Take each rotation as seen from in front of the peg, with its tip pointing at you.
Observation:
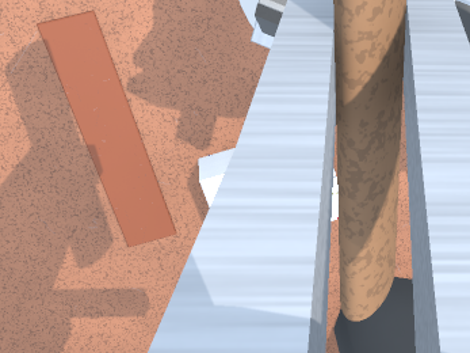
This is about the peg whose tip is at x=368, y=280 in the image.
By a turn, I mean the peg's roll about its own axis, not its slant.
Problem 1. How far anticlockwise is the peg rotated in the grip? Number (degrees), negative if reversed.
16.9

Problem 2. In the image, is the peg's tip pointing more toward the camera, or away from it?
away
